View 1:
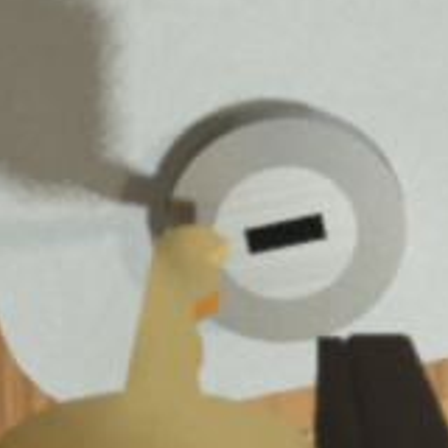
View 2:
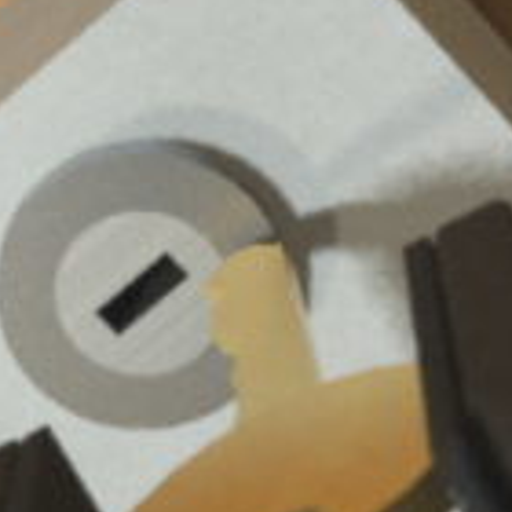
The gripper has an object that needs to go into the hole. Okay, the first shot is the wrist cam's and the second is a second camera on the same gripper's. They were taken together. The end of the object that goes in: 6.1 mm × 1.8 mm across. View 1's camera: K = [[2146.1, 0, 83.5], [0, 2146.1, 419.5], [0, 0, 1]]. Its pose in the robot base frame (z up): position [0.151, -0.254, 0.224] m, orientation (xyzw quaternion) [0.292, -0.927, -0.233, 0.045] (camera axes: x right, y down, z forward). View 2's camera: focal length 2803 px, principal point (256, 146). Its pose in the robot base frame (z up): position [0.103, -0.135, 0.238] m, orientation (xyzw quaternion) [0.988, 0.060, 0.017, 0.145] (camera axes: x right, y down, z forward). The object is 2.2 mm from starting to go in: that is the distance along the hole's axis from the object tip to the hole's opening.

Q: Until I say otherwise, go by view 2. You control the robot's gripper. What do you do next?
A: Tilt the object's rear end 2.8° left, pivoting on its tip. Turn it 13.5° counterclockwise, as seen from its rear end. Shift the object 7.0 mm left and 3.2 mm away from the camera. Then push it straight in.
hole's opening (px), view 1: (285, 233)
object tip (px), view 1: (194, 235)
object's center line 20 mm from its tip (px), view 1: (177, 336)
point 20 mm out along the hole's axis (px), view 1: (293, 333)
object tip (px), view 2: (244, 262)
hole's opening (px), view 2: (142, 293)
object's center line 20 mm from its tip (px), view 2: (264, 360)
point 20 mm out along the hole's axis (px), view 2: (134, 401)
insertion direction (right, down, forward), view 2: [-0.02, -0.29, 0.96]
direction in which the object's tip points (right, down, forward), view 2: [-0.06, -0.26, 0.96]
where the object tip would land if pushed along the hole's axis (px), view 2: (244, 252)
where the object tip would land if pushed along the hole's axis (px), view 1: (194, 225)
